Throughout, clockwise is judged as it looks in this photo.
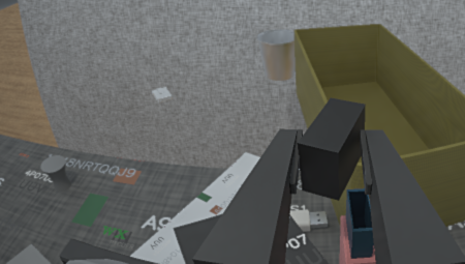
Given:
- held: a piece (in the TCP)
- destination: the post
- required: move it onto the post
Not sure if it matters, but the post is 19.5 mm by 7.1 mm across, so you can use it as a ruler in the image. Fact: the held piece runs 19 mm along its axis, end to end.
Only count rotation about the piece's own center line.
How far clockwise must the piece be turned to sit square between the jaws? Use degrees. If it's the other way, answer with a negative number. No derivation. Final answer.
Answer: -21

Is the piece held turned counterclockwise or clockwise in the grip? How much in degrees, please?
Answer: Clockwise, 21°
